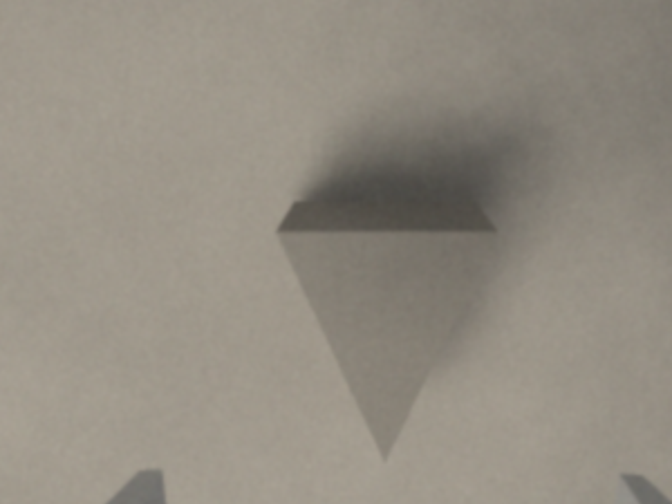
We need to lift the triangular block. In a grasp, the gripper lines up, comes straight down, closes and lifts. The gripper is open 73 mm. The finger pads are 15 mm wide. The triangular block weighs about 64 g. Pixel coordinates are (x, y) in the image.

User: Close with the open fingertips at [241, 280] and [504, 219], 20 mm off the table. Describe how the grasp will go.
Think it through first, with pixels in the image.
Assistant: Way in: clear.
The fingers overlap it by 23 mm from their tips.
Width at the pads: 50 mm
Once gripped, the pads press on it about 5° from head-on.
Weight: about 64 g
Center of mass: [385, 292], 15 mm horizontally from the middle of where it's gripped
The pads can hold that.
Answer: It's held firmly, and lifts cleanly.
